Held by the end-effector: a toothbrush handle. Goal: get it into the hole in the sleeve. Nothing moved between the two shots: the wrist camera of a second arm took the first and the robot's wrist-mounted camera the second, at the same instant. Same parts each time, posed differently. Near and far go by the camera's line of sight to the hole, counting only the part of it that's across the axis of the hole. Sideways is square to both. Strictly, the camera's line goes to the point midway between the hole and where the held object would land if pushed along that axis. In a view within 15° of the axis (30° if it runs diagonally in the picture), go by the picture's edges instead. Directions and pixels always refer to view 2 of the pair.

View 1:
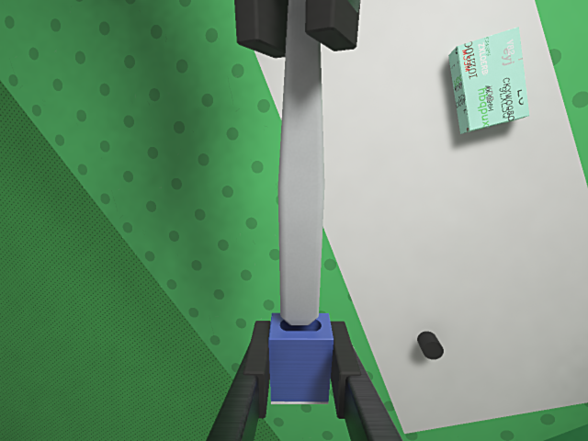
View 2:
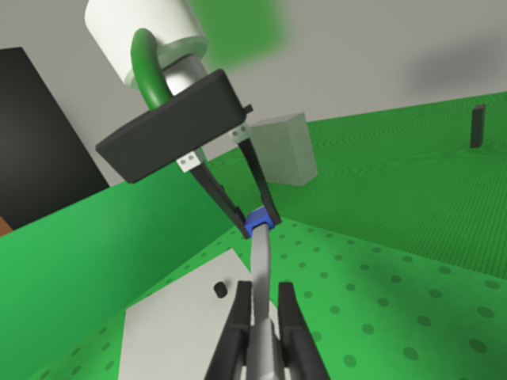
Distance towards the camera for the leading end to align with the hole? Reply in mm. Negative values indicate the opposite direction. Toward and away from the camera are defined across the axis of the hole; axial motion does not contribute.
-0.3

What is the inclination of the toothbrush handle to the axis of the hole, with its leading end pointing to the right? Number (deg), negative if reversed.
0

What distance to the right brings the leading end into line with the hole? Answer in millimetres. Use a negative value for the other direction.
-0.5

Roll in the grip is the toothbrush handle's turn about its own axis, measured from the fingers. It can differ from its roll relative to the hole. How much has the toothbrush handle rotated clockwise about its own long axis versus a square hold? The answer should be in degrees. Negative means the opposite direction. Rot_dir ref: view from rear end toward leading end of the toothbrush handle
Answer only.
-29
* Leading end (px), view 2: (260, 227)

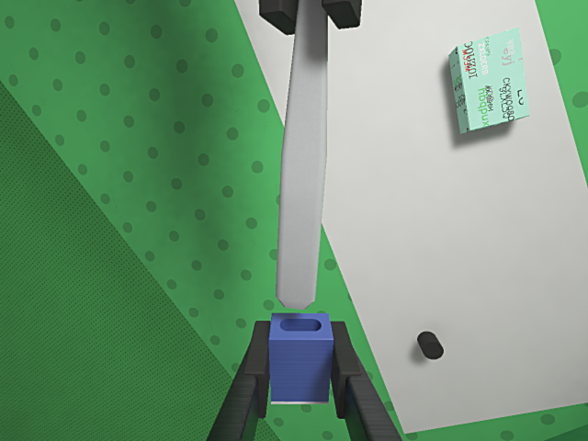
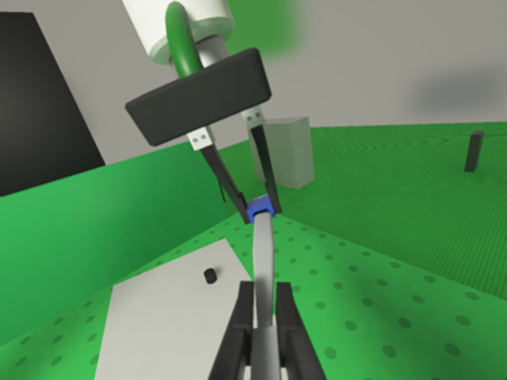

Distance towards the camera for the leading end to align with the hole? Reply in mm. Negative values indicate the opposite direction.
-2.6

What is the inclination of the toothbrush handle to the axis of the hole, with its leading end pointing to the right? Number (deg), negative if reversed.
0

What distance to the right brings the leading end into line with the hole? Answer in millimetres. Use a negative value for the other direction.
-1.9

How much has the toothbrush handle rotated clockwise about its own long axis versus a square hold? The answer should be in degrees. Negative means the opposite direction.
-13
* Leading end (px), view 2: (263, 214)

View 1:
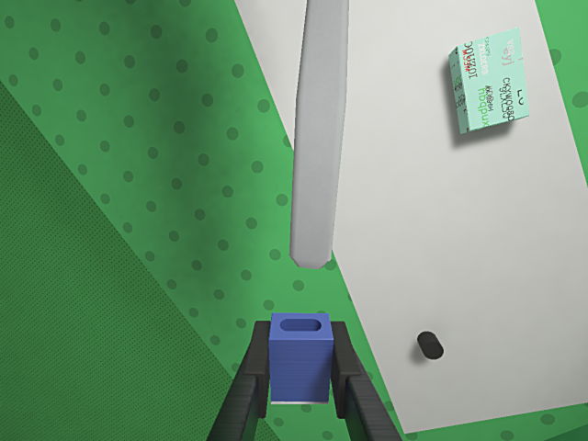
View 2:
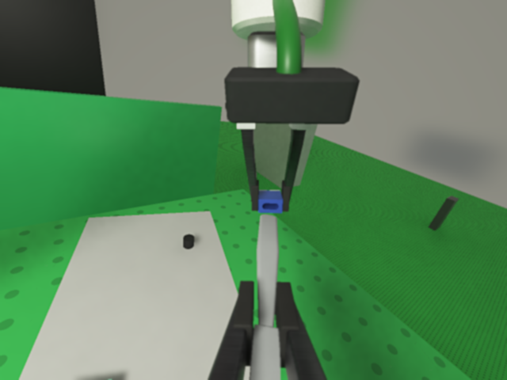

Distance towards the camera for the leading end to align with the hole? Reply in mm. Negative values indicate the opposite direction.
-0.3

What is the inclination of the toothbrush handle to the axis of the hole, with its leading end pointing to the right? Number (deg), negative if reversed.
+3

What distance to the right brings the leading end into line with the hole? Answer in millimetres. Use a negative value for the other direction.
+2.7

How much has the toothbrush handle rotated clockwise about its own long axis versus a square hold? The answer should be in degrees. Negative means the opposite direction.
+9
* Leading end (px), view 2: (268, 216)

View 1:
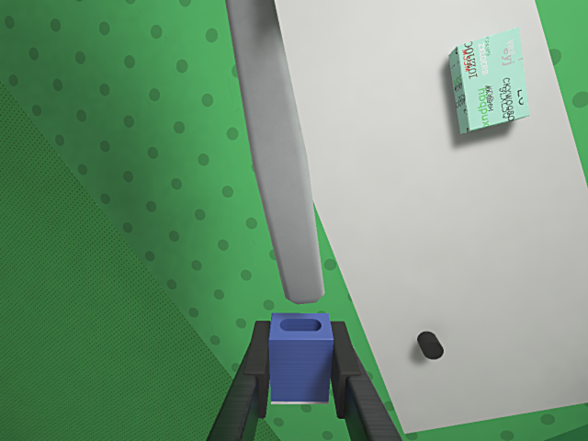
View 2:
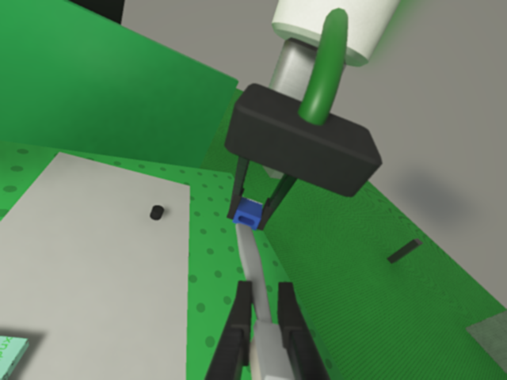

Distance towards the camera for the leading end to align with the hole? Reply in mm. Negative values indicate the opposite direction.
-0.7

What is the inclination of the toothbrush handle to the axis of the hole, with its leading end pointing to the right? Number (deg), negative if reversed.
-10

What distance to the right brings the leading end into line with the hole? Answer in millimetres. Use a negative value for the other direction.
+1.8

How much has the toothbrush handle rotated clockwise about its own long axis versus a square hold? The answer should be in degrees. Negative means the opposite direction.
+21
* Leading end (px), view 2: (243, 225)

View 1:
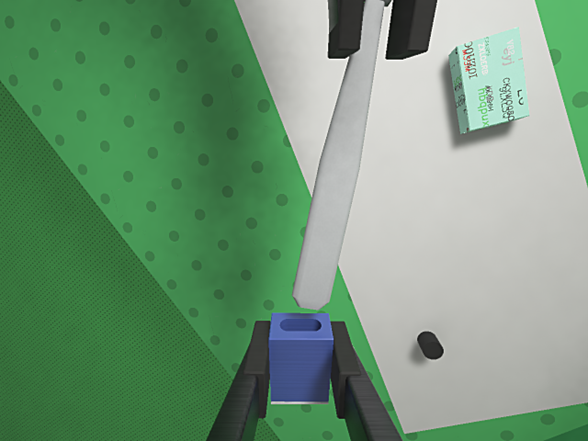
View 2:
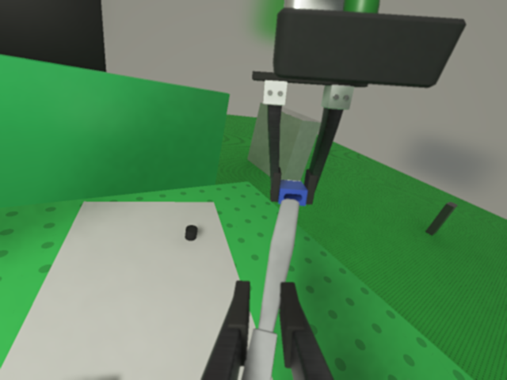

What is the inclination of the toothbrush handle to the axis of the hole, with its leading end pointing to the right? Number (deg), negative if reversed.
+16

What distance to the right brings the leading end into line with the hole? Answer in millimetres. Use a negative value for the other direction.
+3.1

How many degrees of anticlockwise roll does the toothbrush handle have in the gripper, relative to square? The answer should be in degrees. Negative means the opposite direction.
+1
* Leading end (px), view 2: (290, 200)

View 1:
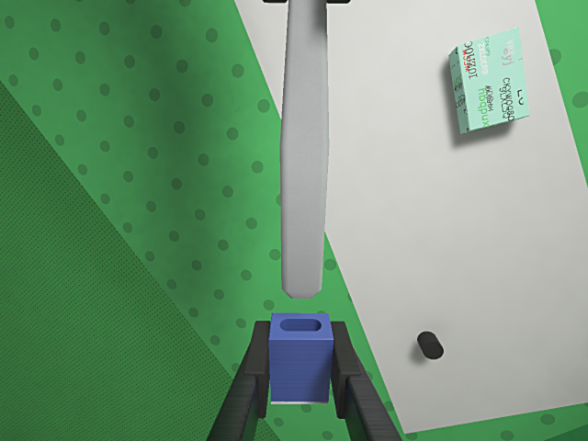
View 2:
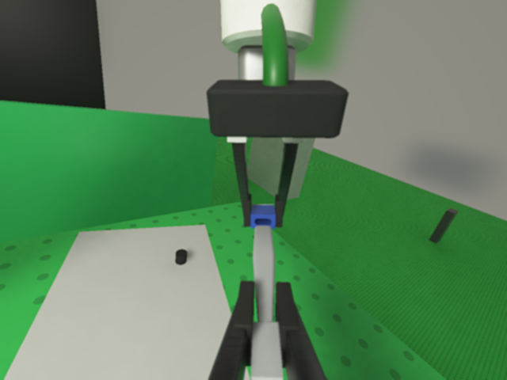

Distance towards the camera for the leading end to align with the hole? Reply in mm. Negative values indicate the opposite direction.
0.0

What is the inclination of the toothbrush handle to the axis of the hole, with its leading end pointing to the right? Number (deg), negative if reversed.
0

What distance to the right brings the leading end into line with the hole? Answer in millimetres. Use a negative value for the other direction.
0.0

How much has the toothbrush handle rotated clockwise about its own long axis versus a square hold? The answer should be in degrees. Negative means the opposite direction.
0
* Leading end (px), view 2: (263, 227)
